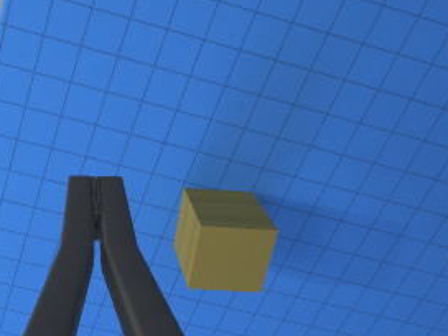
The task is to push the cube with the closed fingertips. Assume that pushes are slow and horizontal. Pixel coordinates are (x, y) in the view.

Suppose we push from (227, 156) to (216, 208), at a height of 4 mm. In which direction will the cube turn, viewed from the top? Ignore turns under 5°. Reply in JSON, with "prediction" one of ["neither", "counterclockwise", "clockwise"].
{"prediction": "neither"}

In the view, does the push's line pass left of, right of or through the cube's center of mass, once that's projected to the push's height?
Through it

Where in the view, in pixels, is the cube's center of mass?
(221, 238)

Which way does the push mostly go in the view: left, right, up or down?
down
